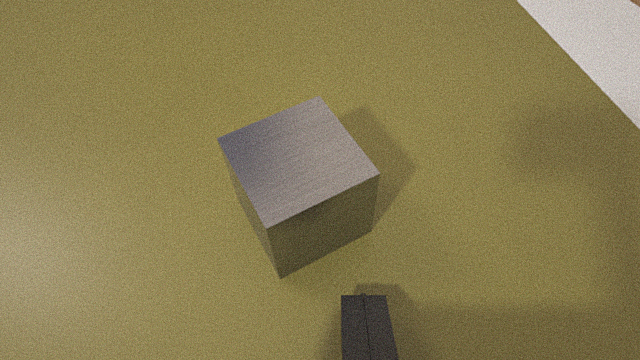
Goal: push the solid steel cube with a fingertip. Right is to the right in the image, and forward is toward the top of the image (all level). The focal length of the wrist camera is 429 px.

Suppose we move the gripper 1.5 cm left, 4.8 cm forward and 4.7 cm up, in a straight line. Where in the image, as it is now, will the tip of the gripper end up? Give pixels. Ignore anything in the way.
(314, 108)

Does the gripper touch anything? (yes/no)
yes
